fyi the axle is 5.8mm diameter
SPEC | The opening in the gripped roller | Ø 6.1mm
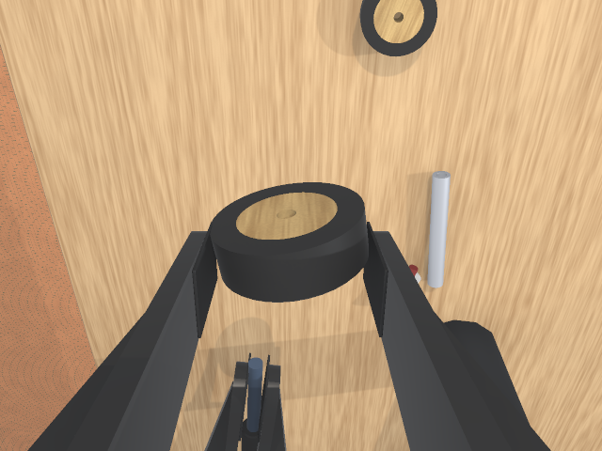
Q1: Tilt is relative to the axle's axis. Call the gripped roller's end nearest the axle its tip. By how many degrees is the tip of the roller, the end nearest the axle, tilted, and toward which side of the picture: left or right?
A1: 13° to the right

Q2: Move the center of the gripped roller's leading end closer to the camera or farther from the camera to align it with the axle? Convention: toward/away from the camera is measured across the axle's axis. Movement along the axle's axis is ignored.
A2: farther

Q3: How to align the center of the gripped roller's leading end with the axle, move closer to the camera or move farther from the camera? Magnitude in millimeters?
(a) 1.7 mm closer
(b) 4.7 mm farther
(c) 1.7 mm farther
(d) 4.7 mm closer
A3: b

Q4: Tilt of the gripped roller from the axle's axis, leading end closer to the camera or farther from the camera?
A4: closer

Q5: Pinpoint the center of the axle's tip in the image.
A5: (255, 363)

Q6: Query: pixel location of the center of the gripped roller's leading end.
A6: (294, 258)

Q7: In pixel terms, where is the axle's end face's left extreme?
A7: (248, 362)

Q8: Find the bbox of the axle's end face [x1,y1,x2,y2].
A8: [248, 357, 263, 369]

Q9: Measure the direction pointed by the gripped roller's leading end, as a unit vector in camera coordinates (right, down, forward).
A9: [0.15, 0.87, 0.46]

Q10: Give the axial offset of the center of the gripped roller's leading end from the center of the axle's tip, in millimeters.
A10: 59.5 mm

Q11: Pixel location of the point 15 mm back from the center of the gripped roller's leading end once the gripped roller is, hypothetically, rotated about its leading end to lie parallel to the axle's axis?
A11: (298, 220)
